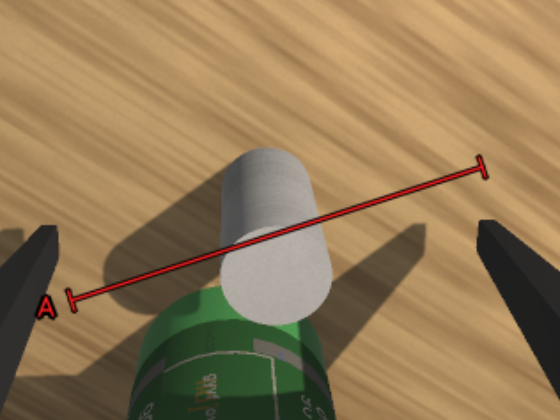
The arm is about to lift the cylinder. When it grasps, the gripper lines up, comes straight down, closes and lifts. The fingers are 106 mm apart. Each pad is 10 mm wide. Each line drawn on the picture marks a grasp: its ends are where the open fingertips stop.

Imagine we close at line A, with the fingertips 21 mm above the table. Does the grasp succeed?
Yes.
